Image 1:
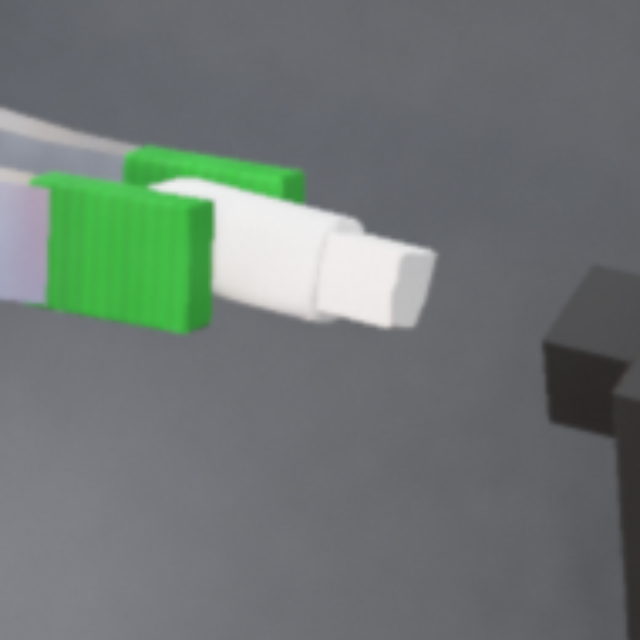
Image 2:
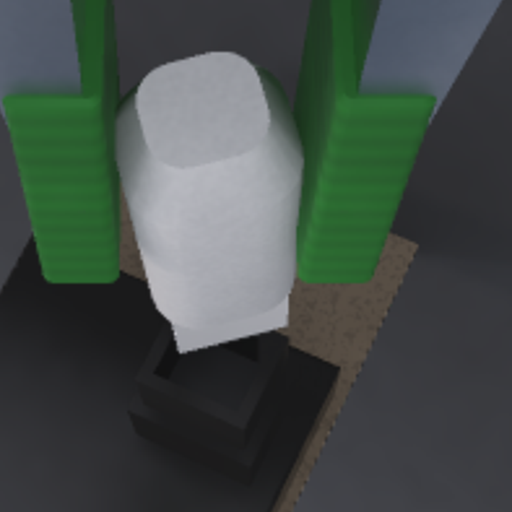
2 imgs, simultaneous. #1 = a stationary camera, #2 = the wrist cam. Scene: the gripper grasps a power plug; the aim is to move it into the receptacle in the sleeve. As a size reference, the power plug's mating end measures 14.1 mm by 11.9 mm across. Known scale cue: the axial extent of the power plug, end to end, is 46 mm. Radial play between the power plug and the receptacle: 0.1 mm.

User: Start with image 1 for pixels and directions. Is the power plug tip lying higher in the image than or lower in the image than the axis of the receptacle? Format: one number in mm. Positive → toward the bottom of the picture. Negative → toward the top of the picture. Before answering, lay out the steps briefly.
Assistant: Tip at (410, 289), receptacle at (571, 342)
Gap along the axis ≈ 28.0 mm
Pushed straight in, it lands at (577, 330)
Its miss has a component of 12.9 px toward the top of the picture
Scale that way ≈ 6.66 px/mm
Offset = 12.9 / 6.66 = 1.9 mm
=> -1.9

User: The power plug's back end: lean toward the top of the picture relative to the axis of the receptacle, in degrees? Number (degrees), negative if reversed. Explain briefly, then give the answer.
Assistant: Tip at (410, 289)
30 mm back along its center line: (235, 244)
If it were straight, that would be at (236, 247)
The difference has a component of 2.0 px toward the top of the picture
At about 6.46 px/mm, that's 2.0 / 6.46 = 0.3 mm
Its back end leans asin(0.3 / 30) = 1° that way, so its tip points toward the bottom of the picture
=> 1

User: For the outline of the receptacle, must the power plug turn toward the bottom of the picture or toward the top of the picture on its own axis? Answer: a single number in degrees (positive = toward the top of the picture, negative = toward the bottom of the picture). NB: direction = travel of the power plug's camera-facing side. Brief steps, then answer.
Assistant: Across its tip, its midline runs from (401, 327) to (419, 252)
Matched to the receptacle, that would run from (413, 318) to (408, 260)
So it's rolled about 40° toward the top of the picture
=> -40

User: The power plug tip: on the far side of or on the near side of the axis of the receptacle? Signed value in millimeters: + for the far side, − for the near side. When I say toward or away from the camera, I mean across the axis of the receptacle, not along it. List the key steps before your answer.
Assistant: Image 1: tip at (410, 289), receptacle at (571, 342)
Image 2: tip at (221, 297), receptacle at (212, 358)
Let g be the gap along the axis, d the offset away from image 1's camera, and s the offset downward in image 1
s ≈ -1.9 mm
In image 1 it looks 25.8 mm out along the axis: 0.94 g - 0.34 d = 25.8
In image 2 it looks 2.0 mm across the axis (right is positive): 0.97 d - 0.23 s = 2.0
Solving: g = 28.0 mm, d = 1.6 mm
=> 1.6
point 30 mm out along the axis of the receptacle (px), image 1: (391, 298)
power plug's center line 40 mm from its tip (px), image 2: (205, 142)
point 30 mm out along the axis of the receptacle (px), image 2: (204, 282)
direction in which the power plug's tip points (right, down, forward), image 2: [0.08, 0.24, 0.97]
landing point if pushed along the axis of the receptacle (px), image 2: (226, 366)
